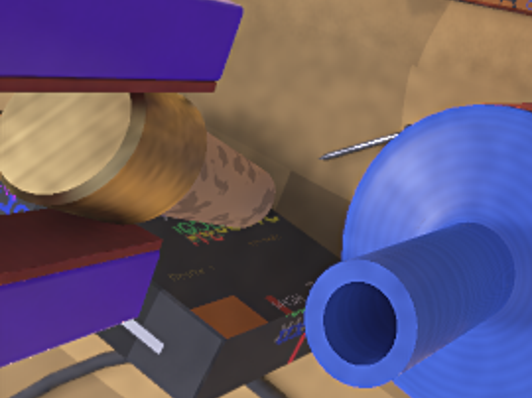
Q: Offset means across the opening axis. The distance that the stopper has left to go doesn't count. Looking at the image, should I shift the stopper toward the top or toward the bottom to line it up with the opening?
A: Shift it toward the bottom of the image.
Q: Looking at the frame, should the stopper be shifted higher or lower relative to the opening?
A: Lower
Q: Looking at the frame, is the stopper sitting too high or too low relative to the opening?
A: Too high
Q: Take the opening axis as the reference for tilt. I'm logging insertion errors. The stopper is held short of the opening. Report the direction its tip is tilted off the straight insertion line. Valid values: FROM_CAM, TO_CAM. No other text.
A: FROM_CAM
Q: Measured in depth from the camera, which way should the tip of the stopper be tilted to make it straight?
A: Toward the camera
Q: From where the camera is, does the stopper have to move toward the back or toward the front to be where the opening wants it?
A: front
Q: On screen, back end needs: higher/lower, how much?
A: Lower, 16°
